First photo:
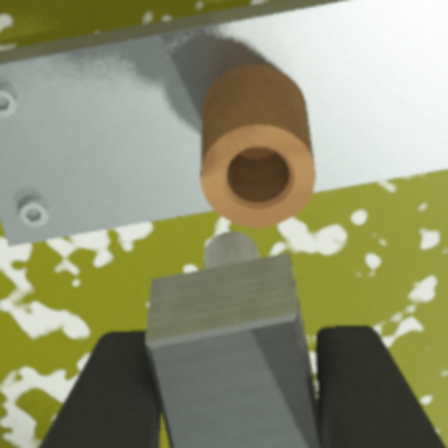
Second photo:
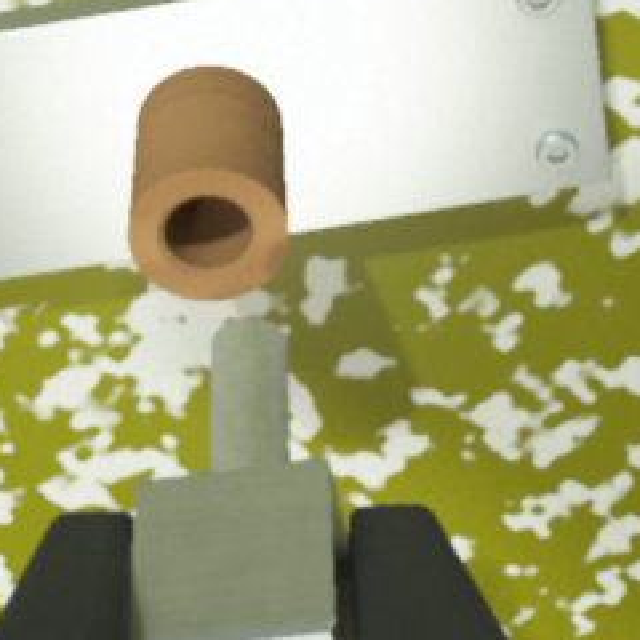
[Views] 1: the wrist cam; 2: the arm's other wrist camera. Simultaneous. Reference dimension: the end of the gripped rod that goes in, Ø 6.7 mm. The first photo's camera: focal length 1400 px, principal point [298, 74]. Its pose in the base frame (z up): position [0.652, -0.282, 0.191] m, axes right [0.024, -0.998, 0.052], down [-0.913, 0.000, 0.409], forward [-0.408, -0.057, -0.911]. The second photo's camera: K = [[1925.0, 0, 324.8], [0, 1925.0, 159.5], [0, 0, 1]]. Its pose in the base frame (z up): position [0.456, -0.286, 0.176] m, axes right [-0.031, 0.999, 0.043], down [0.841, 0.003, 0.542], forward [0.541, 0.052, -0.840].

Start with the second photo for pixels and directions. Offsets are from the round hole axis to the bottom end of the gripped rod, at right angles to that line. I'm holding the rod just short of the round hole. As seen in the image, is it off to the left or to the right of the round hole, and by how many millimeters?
To the right, 3.7 mm

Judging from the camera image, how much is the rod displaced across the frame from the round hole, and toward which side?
3.7 mm toward the right

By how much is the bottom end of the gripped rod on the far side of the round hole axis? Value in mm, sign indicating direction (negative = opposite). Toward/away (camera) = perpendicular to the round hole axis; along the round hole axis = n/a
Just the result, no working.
-1.3

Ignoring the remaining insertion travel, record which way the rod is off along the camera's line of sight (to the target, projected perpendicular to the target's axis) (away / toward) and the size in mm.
Toward, 1.3 mm

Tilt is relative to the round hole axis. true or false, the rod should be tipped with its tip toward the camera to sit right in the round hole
false

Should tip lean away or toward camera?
away

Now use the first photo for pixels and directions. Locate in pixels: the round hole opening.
[258, 177]

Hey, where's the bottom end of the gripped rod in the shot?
[231, 254]

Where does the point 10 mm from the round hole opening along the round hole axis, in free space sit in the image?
[260, 214]

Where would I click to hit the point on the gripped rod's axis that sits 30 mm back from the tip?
[235, 368]

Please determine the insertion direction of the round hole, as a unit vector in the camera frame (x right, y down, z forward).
[-0.05, -0.41, 0.91]

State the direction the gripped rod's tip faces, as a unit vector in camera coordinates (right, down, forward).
[-0.06, -0.27, 0.96]

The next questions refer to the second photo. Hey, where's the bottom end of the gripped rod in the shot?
[249, 339]

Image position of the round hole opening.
[208, 236]

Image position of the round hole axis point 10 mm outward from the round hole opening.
[207, 299]

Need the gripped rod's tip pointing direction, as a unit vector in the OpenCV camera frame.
[-0.03, -0.66, 0.75]

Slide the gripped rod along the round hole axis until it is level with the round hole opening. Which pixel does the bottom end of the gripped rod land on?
[247, 225]

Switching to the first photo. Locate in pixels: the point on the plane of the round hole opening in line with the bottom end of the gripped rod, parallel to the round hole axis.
[230, 185]

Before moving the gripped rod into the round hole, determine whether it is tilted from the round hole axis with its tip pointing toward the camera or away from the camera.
away

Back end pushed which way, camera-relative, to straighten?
Away from the camera.

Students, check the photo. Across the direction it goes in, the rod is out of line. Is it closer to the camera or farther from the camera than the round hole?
Farther
